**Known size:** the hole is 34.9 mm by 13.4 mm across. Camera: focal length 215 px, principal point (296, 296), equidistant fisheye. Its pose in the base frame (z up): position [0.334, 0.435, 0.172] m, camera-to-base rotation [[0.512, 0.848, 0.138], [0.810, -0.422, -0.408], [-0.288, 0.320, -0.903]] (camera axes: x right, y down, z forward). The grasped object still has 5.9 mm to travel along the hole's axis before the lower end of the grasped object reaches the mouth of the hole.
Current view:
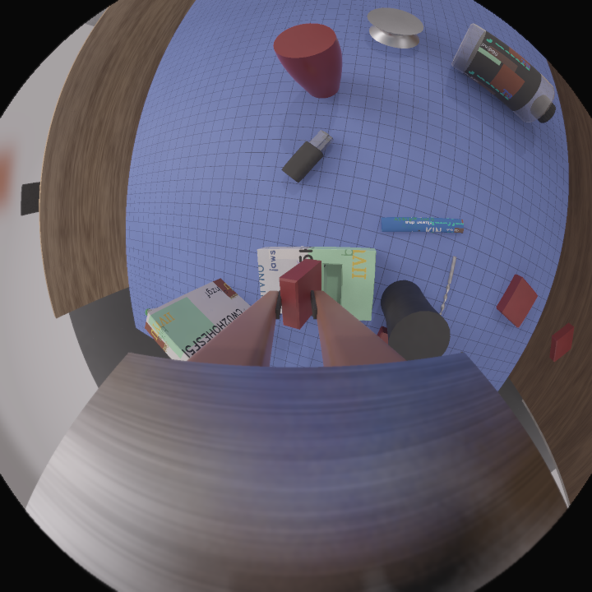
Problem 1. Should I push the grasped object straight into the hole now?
Not yet. Swing the grasped object's tail end 11° right and 9° toward the top of the picture, pivoting on its leading end. Twist it 3° counterclockwise, as seen from its tail end. Move the grasped object 13.0 mm right and 5.7 mm toward the bottom of the picture. Then guide it straight in.
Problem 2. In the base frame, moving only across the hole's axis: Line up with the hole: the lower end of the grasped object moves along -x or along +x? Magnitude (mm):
11.8 mm +x
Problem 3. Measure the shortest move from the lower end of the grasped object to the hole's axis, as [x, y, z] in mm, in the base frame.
[11.8, 7.9, 0.0]
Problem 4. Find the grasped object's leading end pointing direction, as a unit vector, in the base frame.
[-0.03, 0.24, -0.97]
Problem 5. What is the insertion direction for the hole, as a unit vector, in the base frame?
[0.00, 0.00, -1.00]
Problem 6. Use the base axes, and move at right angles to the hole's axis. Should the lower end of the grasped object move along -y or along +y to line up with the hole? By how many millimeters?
7.9 mm +y
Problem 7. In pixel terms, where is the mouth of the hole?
(332, 287)
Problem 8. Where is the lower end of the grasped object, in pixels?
(314, 280)
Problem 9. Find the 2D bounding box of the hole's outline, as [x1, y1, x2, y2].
[323, 264, 341, 309]
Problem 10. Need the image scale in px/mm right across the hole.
1.3
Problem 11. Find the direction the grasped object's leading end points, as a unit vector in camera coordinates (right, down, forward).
[0.46, -0.44, 0.77]
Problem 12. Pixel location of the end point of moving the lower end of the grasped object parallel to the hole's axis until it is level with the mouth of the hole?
(315, 278)
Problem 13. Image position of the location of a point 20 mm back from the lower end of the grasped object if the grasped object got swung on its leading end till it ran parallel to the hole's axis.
(307, 288)
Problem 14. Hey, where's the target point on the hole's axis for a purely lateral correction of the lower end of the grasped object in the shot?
(331, 289)
